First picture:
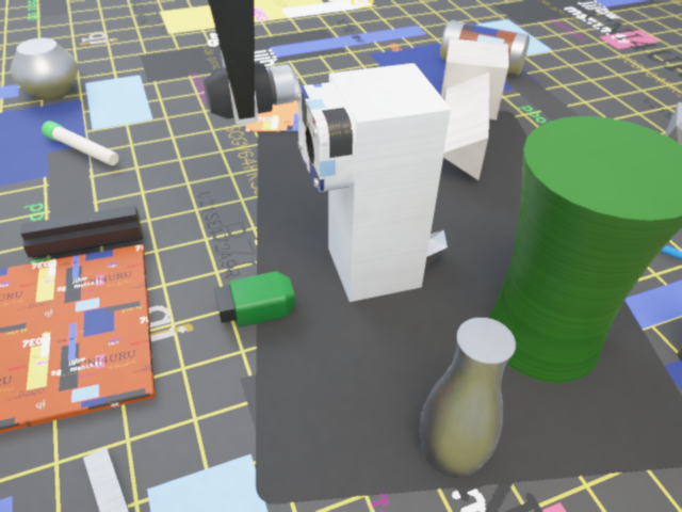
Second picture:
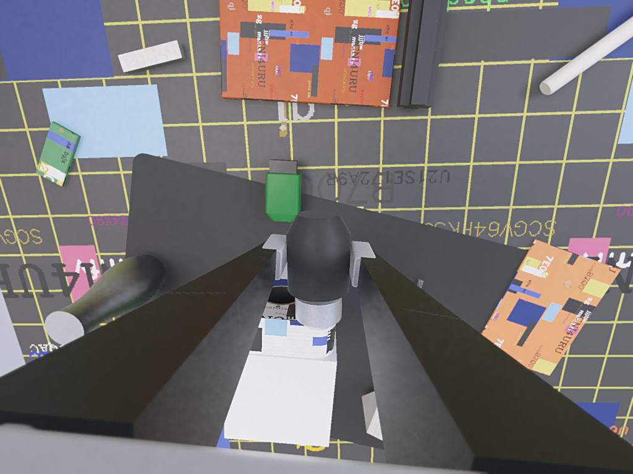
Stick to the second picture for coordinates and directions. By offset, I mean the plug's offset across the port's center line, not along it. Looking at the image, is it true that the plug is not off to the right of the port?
No
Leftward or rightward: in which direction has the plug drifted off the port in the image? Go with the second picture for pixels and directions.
Rightward
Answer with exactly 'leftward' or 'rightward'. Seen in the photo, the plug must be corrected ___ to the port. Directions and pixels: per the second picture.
leftward
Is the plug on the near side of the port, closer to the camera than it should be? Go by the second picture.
Yes
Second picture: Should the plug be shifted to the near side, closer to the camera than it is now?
No
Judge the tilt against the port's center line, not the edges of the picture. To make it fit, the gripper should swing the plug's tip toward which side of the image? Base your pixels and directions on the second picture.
Left
